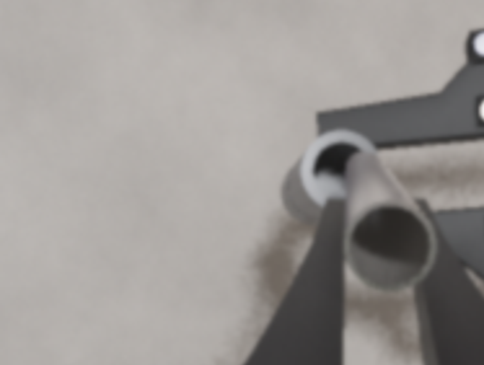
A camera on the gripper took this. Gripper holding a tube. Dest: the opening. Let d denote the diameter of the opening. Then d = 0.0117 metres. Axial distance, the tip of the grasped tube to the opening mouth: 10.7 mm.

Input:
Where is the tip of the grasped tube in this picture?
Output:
(365, 170)
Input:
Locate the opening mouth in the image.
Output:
(342, 171)
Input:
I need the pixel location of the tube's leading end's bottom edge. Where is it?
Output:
(364, 188)
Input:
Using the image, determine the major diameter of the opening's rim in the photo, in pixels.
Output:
60
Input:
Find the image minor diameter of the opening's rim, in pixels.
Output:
58
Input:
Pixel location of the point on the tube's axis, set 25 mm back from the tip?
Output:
(367, 177)
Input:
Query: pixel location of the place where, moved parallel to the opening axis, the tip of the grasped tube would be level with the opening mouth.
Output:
(356, 175)
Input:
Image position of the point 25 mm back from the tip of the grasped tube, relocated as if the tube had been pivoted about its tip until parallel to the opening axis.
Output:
(389, 154)
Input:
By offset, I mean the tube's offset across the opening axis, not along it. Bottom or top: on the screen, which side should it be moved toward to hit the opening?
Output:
top
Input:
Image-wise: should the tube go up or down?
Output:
Up
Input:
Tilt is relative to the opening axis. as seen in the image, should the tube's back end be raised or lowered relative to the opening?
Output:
it should be raised.
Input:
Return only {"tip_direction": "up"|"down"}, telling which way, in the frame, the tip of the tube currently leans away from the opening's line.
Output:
{"tip_direction": "up"}
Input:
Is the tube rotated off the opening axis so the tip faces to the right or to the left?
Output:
Right
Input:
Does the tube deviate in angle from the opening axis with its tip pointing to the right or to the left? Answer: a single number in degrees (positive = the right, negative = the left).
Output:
+8
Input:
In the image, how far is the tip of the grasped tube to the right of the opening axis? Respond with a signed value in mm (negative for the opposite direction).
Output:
+2.8
